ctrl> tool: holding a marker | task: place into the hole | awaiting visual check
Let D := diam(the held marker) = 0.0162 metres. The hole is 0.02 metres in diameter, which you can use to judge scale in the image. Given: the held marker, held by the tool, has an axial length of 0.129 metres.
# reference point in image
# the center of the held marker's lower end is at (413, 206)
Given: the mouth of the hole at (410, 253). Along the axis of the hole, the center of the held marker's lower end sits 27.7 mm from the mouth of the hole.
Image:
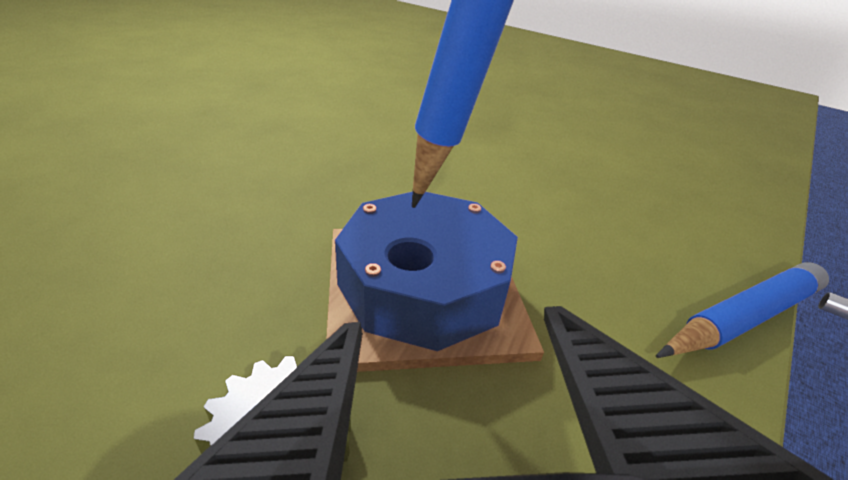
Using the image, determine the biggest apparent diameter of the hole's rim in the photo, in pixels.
46 px

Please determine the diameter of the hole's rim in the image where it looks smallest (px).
29 px

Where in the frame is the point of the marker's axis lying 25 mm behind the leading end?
(431, 151)

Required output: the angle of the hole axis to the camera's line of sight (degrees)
51°

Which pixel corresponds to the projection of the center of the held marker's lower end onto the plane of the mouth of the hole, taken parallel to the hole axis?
(409, 262)

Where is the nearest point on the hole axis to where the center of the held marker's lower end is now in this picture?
(415, 198)

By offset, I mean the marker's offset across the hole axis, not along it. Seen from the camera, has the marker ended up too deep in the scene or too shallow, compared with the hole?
Too shallow

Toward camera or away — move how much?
6.0 mm away from the camera.

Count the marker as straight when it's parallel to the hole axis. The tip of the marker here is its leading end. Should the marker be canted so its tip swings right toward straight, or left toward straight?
Right

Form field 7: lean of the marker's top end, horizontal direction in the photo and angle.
Right, 11°

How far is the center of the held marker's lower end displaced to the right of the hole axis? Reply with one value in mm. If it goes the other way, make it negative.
-0.4

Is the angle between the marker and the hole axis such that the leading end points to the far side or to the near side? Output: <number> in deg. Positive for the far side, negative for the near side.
5

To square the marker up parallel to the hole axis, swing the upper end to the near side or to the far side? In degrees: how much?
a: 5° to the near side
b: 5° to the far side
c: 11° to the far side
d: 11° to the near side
b
